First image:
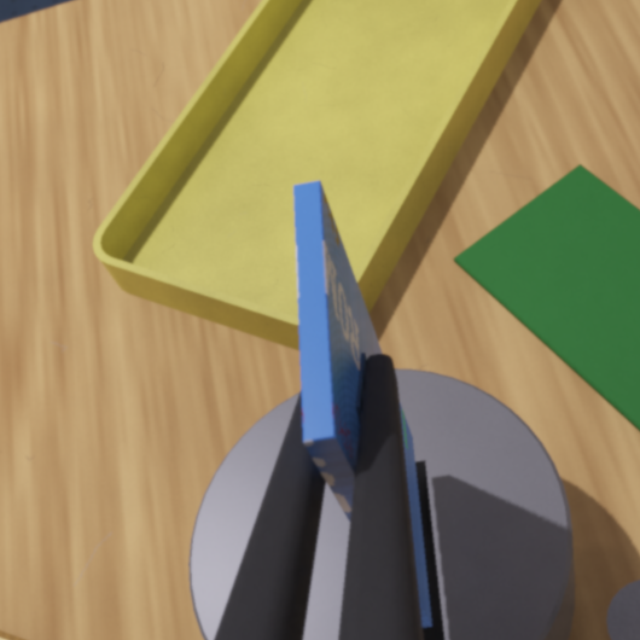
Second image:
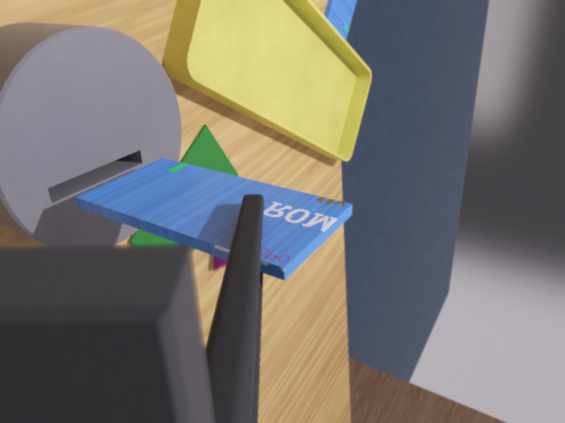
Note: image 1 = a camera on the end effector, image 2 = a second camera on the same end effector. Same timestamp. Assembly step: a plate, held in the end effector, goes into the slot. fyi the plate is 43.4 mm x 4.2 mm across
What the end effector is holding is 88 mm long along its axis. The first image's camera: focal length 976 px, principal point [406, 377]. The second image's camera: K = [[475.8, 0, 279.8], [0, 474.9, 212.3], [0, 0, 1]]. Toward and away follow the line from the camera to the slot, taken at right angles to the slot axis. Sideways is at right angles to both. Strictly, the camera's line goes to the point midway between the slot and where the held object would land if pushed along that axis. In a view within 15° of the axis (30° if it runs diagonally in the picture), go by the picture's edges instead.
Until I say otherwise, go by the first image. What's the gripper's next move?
It's lined up and straight, so guide it straight in.
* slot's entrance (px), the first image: [421, 552]
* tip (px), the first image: [412, 528]
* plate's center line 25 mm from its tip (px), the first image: [392, 482]
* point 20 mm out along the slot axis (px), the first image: [407, 519]
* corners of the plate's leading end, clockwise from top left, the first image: [394, 440], [412, 437], [432, 626], [412, 629]
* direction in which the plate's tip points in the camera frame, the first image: [0.16, 0.49, 0.86]
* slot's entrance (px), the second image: [99, 174]
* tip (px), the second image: [123, 180]
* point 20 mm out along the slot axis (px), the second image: [134, 184]
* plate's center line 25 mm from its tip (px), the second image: [169, 194]
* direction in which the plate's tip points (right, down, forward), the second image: [-0.85, -0.23, 0.48]
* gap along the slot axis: 13 mm
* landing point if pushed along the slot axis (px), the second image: [100, 174]
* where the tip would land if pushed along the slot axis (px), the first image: [421, 549]
